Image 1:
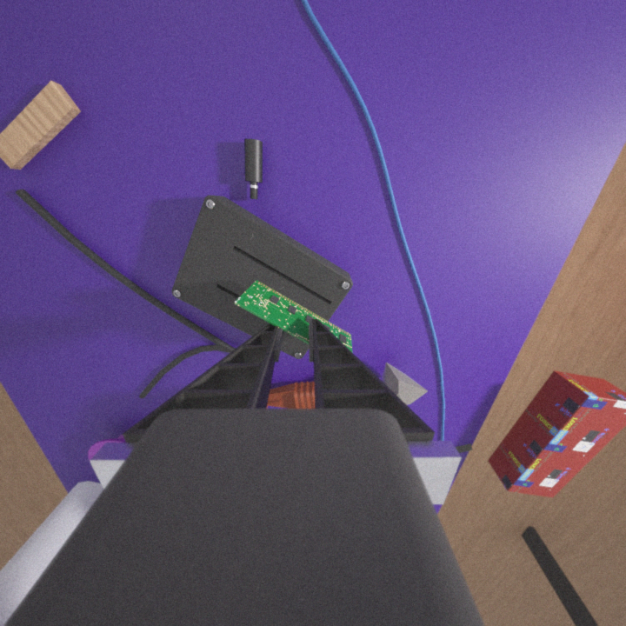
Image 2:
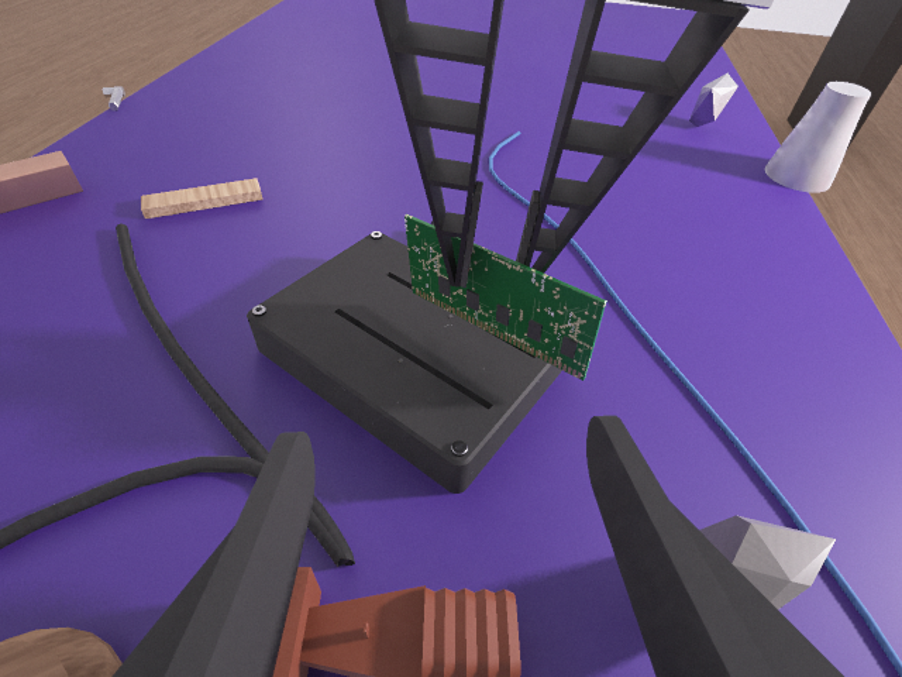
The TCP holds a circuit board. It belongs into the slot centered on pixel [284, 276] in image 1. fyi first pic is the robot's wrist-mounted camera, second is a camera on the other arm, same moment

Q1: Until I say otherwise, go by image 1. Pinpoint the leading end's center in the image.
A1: (305,308)
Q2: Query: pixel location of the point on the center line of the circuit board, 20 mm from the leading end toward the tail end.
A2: (301,321)
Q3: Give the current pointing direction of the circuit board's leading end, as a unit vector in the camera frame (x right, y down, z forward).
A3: [0.10, -0.44, 0.89]
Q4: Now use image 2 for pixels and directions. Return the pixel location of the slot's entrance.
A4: (456,311)
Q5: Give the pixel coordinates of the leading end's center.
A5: (491,332)
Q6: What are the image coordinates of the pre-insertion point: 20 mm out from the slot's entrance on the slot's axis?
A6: (459,277)
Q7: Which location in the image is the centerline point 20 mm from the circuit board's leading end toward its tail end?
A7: (493,296)
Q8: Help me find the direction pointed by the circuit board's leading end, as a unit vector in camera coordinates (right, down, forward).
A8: [0.03, 0.67, 0.74]
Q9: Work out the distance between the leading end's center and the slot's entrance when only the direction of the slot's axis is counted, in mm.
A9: 11
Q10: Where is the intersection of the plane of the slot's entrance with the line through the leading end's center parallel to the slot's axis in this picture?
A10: (489,351)
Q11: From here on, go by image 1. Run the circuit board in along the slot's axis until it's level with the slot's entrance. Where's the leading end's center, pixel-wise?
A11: (305,303)
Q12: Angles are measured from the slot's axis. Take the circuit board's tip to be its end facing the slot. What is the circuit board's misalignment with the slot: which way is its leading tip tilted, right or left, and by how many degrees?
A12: Right, 3 degrees
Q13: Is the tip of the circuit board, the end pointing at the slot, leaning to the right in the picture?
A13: Yes
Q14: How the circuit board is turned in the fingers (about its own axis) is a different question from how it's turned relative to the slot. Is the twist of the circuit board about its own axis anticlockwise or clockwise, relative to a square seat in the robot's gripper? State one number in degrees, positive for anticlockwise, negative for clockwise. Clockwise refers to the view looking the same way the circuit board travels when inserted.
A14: -29
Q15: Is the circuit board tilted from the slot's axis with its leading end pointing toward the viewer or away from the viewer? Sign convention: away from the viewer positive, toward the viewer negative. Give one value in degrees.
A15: -3
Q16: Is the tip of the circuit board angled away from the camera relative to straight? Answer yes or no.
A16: no
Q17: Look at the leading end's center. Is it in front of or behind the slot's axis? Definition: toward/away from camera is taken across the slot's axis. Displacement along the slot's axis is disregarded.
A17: behind
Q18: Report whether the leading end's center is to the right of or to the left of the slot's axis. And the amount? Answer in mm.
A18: 22 mm right
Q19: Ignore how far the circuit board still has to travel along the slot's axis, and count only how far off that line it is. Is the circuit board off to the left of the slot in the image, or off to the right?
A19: It's off to the right.
